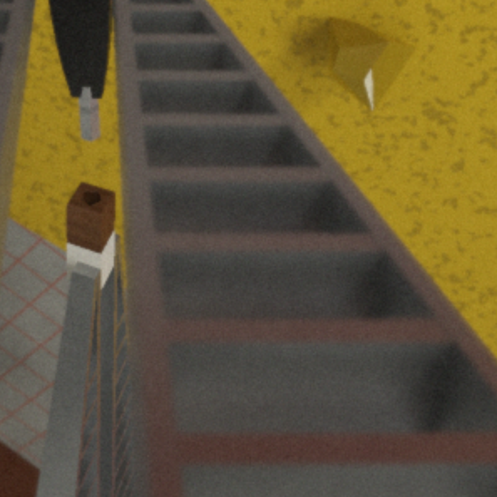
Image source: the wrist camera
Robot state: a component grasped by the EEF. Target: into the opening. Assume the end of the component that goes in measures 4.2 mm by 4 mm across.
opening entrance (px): (91, 197)
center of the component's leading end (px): (90, 136)
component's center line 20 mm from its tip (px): (85, 57)
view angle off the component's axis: 54°
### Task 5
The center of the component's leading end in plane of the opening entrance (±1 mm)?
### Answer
no
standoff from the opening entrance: 17.3 mm
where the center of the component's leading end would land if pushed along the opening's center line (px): (90, 196)
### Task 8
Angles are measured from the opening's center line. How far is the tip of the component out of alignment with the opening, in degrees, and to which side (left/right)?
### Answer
4 degrees, right
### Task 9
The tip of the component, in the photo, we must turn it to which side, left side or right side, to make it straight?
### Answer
left
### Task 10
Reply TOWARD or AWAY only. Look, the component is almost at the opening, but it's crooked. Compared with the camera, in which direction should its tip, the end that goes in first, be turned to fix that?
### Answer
AWAY
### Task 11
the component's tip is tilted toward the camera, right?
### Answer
yes
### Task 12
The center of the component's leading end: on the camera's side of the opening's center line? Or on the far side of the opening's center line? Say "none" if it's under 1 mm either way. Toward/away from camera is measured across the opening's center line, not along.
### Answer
none
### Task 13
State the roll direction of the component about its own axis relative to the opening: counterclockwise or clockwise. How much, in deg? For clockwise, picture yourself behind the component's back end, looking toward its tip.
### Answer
Hard to tell from this view: somewhere between 8° clockwise and 23° counterclockwise. I'd look again from closer, or from another side.
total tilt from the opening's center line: 4°
